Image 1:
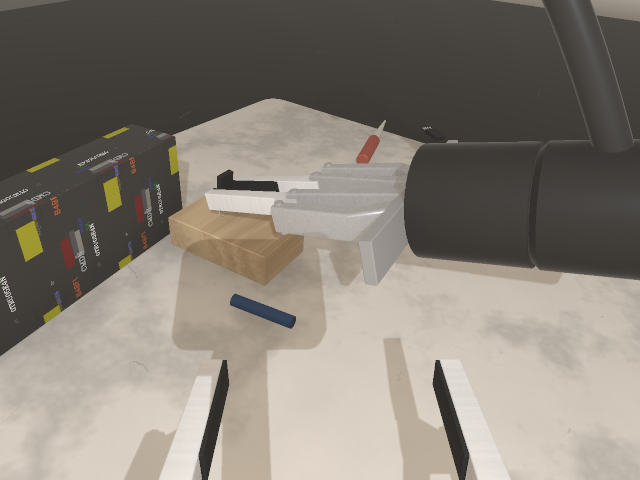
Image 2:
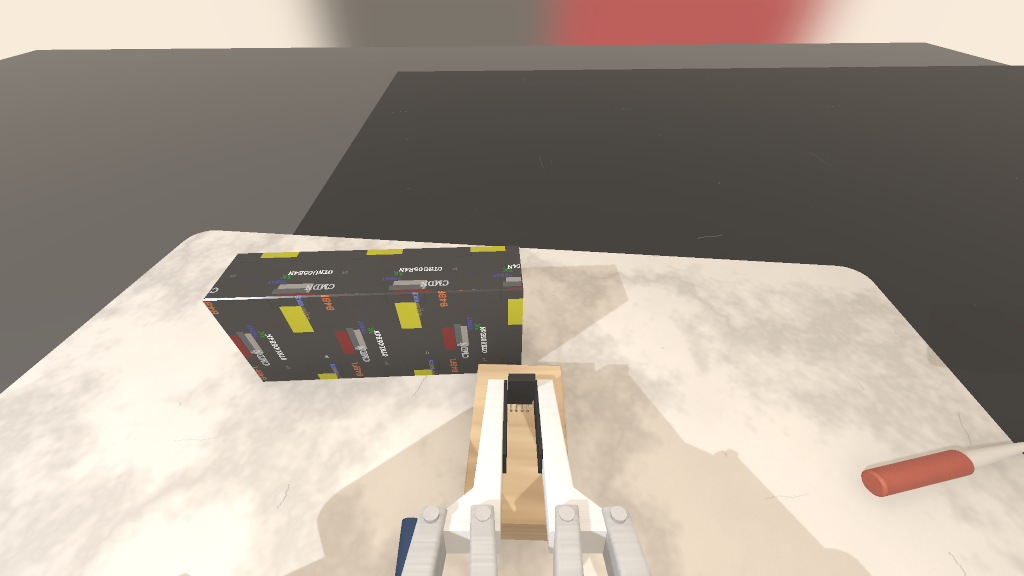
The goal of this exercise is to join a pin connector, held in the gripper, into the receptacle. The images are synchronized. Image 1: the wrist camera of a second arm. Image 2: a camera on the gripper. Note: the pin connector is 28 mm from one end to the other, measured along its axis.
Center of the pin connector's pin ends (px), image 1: (223, 212)
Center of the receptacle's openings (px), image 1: (223, 215)
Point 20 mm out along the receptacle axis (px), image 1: (222, 187)
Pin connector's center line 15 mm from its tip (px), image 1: (224, 192)
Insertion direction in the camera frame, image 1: [-0.07, 0.82, 0.56]
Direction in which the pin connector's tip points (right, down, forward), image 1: [-0.15, 0.81, 0.57]
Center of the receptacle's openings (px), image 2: (519, 410)
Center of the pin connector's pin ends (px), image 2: (519, 408)
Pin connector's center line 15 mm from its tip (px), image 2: (520, 392)
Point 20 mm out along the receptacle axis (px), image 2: (520, 386)
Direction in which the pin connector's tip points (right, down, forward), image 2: [-0.03, 0.68, 0.74]
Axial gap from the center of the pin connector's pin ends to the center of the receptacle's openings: 2 mm
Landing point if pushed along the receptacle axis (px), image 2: (519, 410)
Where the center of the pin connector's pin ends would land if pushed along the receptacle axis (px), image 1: (223, 215)

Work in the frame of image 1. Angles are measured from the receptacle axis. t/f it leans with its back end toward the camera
true

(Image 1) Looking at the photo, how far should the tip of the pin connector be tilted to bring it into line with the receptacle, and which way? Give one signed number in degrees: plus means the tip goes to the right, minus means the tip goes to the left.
4.5°

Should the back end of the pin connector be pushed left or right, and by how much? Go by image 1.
Left, 4.5°

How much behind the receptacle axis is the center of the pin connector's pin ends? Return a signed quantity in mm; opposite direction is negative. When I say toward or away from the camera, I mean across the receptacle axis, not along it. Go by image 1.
0
